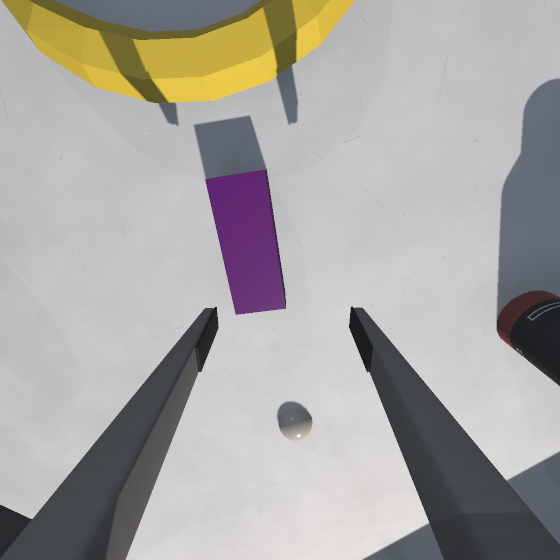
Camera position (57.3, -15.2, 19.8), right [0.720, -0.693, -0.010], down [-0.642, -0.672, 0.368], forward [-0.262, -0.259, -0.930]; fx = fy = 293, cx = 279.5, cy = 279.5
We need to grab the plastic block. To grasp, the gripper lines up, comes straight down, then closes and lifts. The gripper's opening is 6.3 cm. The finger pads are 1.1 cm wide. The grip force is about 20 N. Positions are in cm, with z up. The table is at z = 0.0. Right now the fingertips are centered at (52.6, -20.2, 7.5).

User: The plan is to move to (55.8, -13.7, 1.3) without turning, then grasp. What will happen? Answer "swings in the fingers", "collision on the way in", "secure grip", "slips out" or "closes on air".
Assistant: slips out

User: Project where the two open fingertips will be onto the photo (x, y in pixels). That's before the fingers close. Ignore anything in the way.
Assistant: (193, 162) and (301, 161)

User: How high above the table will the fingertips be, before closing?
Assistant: 1.3 cm
